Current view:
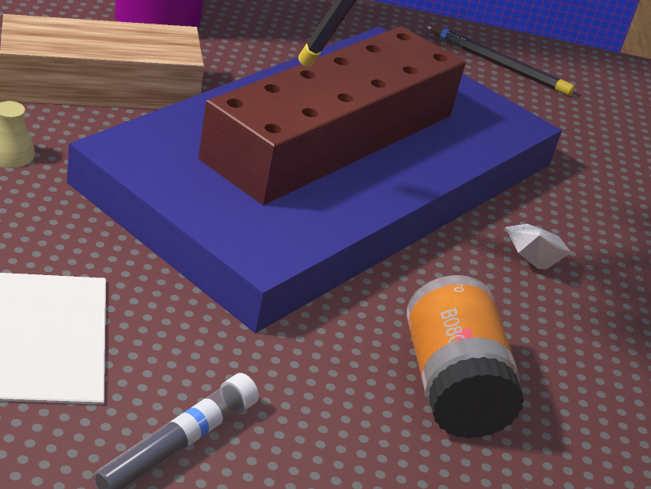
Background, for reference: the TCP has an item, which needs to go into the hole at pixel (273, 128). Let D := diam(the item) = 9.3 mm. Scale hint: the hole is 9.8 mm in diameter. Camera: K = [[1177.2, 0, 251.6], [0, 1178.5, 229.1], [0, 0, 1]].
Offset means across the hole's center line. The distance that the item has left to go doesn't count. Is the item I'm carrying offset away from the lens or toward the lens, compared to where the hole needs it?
It's offset away from the lens.

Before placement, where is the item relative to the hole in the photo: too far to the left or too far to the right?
It's too far to the right.

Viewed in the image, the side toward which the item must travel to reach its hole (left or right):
Left

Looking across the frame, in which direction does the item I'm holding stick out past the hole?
To the right.

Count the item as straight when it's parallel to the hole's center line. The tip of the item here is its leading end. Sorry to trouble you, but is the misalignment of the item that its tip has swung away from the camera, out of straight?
Yes

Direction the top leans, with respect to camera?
Toward the camera.

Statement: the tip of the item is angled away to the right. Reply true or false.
false

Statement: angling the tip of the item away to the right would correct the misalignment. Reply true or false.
true
